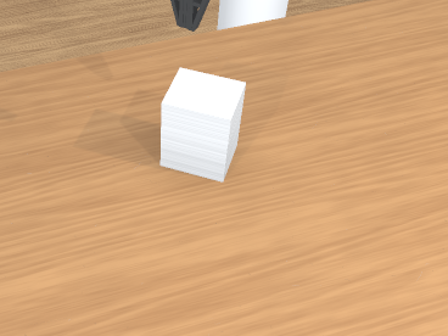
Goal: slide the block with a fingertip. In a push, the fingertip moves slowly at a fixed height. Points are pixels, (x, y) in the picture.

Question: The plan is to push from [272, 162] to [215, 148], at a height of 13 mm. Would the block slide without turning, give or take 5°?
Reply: Yes
